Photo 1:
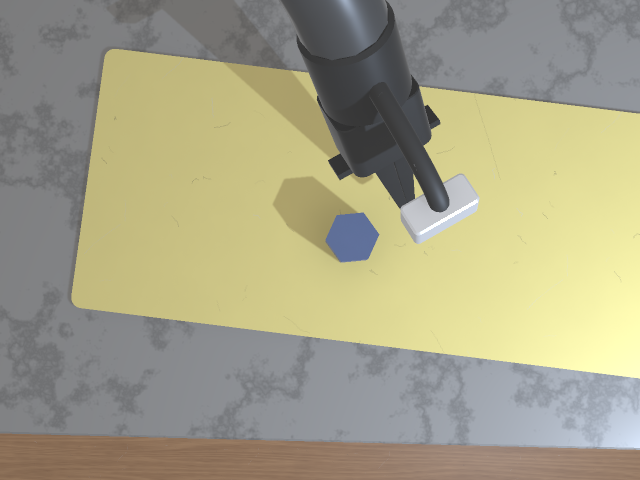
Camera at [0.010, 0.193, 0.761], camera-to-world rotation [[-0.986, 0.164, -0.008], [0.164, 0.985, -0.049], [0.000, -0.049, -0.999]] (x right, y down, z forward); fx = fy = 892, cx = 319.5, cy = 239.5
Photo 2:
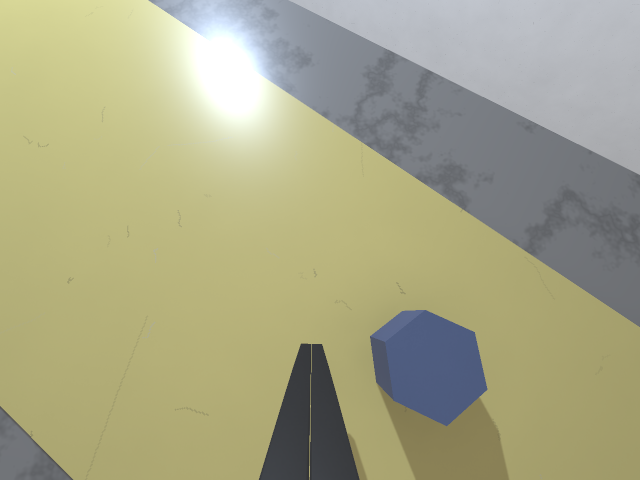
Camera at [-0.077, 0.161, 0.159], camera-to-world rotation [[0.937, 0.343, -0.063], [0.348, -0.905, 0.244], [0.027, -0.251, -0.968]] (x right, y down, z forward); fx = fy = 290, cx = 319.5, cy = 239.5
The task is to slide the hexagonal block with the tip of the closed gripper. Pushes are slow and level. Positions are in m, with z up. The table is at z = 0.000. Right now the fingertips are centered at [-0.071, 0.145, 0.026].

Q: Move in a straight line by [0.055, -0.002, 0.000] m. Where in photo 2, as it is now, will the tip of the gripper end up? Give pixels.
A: [434, 409]

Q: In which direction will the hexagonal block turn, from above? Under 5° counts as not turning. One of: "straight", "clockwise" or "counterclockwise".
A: counterclockwise
